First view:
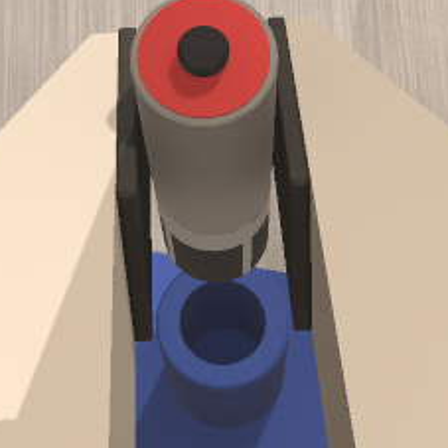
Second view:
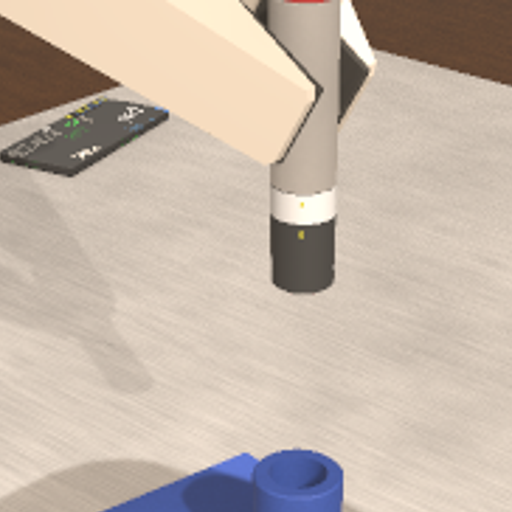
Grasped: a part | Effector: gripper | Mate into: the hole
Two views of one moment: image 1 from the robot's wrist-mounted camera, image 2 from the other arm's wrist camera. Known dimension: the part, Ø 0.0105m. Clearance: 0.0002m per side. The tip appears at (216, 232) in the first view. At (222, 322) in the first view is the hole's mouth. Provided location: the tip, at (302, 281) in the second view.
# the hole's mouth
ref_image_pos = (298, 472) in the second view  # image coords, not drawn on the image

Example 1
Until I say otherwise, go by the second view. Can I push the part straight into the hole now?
Yes. It's lined up and straight, so guide it straight in.
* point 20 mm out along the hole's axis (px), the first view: (219, 279)
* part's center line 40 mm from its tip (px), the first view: (205, 77)
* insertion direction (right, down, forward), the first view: [0.05, 0.37, 0.93]
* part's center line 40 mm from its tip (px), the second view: (304, 22)
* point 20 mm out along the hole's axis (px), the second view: (300, 375)
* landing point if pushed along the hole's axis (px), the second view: (298, 472)
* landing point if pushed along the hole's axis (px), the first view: (222, 320)
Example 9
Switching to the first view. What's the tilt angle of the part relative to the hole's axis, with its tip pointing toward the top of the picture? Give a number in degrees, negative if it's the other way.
1
